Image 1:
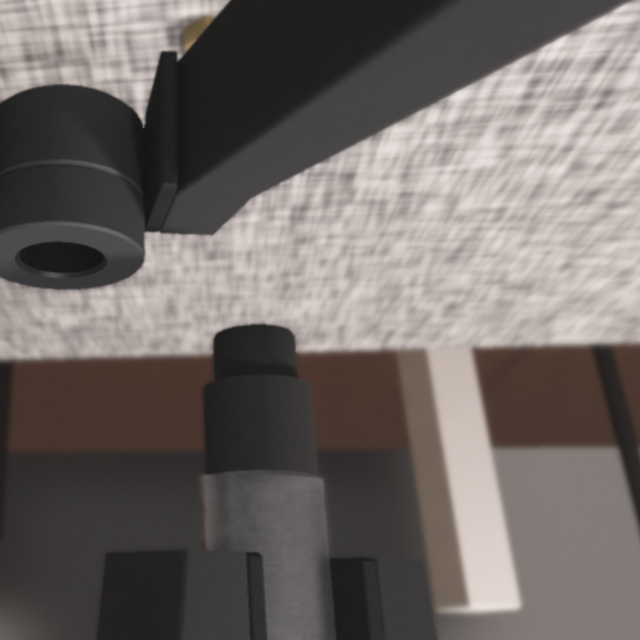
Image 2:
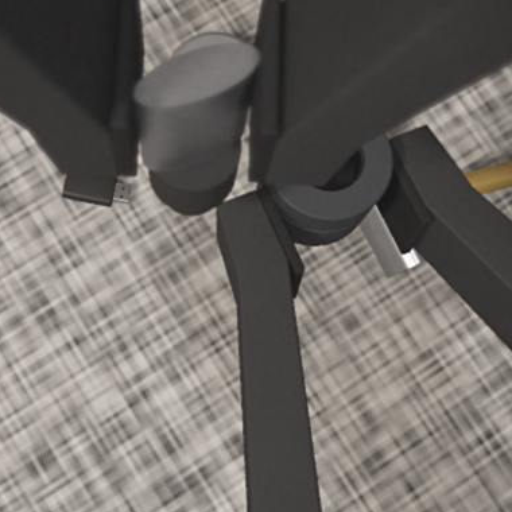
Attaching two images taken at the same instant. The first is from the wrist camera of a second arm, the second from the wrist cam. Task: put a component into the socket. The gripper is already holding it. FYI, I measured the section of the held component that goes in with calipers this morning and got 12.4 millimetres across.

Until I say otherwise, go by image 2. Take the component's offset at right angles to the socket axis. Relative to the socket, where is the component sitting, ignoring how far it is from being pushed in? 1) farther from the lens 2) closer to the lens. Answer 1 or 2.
2
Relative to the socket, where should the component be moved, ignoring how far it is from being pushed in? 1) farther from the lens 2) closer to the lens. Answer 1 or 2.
1
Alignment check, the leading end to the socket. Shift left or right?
right
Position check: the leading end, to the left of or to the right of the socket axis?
left
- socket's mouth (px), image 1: (60, 260)
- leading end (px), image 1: (253, 335)
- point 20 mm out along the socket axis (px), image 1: (56, 386)
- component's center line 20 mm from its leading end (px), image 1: (260, 467)
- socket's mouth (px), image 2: (329, 157)
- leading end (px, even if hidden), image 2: (191, 185)
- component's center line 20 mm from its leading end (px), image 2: (193, 147)
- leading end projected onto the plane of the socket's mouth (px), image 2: (191, 201)
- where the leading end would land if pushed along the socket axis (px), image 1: (249, 271)
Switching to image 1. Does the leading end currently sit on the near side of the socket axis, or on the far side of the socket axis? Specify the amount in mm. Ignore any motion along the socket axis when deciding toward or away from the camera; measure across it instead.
6 mm to the far side
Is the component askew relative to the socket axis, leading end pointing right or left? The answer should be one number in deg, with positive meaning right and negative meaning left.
0
